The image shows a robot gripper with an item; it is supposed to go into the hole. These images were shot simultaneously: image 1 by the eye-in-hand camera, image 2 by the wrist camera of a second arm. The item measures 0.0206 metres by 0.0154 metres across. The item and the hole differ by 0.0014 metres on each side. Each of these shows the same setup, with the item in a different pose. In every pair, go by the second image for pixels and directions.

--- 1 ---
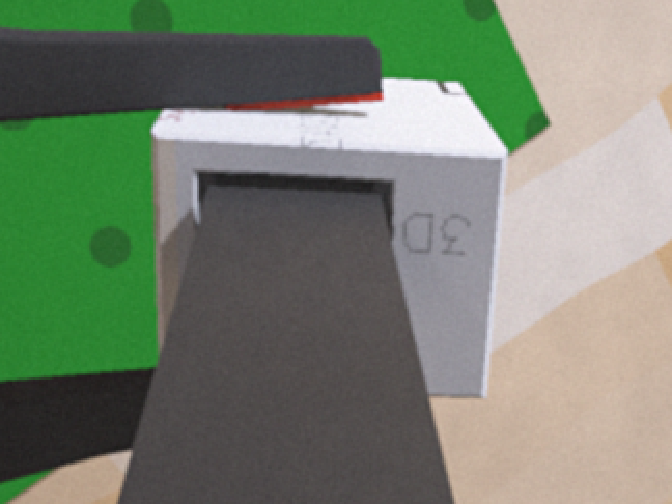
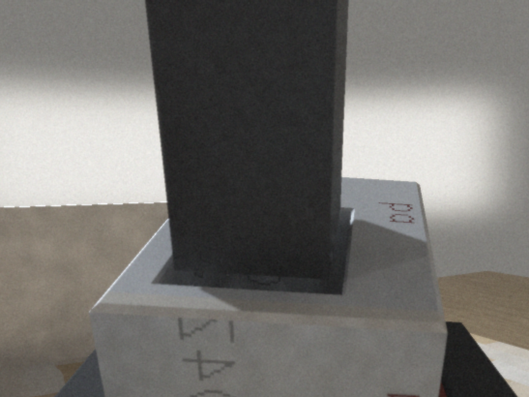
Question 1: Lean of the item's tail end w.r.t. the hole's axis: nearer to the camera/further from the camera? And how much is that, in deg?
0°

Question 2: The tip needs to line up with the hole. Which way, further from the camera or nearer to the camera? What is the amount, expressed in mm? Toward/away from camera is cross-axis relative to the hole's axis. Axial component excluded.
0.0 mm

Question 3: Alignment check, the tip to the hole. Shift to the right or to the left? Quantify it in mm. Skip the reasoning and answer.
0.0 mm

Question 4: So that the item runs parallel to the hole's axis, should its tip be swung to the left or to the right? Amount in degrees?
0°

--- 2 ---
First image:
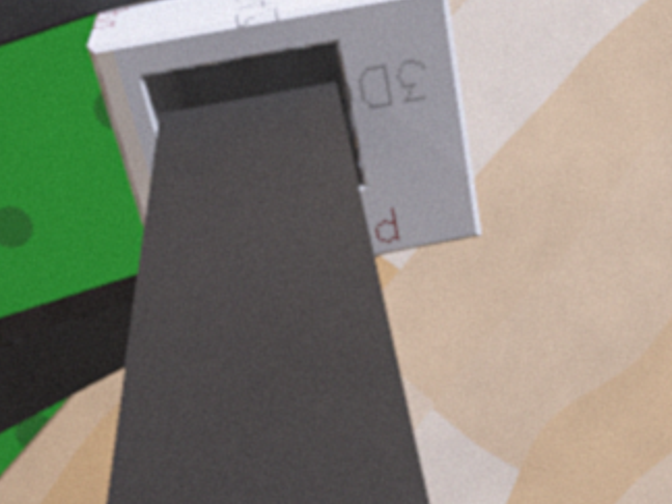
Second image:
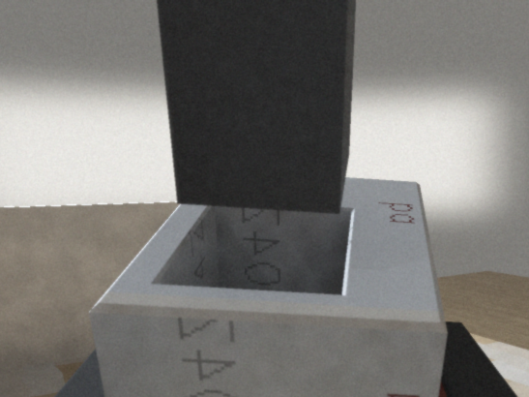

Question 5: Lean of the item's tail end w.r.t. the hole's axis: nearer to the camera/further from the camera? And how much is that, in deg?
0°

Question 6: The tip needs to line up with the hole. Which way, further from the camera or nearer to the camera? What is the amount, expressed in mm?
0.2 mm nearer

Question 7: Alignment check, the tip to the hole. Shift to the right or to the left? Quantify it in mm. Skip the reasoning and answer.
0.9 mm left

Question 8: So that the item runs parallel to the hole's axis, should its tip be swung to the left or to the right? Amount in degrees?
0°
